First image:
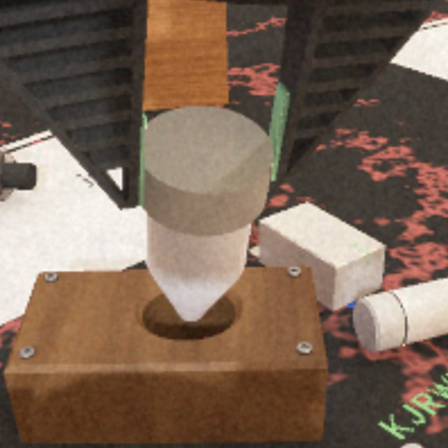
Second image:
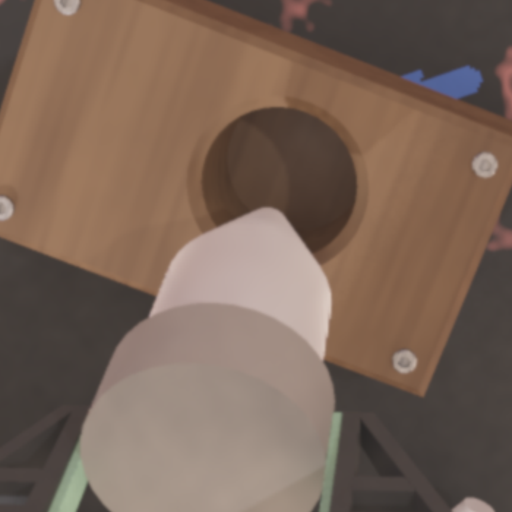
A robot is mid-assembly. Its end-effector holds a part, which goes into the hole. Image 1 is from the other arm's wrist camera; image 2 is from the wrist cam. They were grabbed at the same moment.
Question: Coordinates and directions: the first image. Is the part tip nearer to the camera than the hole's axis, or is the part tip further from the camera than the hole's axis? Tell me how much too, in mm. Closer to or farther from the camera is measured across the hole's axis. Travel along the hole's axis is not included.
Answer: nearer, 5.8 mm

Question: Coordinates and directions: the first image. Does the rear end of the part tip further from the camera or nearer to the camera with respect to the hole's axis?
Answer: nearer

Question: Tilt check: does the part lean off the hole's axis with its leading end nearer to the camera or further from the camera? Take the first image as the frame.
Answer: further

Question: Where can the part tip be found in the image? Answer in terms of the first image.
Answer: (190, 312)

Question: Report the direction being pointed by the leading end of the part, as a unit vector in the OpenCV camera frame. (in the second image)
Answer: [0.03, -0.49, 0.87]

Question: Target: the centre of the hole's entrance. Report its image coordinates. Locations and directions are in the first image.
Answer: (188, 307)

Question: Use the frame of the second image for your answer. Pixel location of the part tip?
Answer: (268, 224)

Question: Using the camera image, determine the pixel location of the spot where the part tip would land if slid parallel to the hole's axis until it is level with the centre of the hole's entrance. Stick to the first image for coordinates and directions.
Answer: (191, 319)

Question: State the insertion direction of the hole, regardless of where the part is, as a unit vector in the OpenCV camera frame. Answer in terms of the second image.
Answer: [0.03, -0.20, 0.98]

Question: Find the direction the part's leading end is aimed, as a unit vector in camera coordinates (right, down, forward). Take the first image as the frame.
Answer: [-0.08, 0.62, 0.78]

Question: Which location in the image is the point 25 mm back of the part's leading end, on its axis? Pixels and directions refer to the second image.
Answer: (244, 312)

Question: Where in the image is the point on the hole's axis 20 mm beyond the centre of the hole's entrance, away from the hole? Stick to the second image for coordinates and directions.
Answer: (257, 212)

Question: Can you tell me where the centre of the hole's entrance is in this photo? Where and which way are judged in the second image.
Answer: (277, 186)

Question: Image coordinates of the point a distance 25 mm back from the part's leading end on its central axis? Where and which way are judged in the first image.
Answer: (196, 247)

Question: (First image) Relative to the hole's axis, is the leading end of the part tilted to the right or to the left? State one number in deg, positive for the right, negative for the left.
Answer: -5

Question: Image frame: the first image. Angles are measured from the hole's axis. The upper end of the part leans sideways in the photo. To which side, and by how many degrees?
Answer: Right, 5°

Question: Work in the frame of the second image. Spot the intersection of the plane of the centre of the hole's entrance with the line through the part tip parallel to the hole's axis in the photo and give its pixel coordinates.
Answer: (270, 220)

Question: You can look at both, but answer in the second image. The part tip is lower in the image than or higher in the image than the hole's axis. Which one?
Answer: lower

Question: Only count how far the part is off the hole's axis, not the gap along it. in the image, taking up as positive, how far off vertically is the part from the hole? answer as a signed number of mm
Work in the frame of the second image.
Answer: -5.6 mm

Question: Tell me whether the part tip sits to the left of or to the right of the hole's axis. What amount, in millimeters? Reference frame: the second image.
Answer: left, 1.3 mm

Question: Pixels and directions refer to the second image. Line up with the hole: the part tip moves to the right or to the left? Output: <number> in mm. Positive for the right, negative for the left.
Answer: 1.3
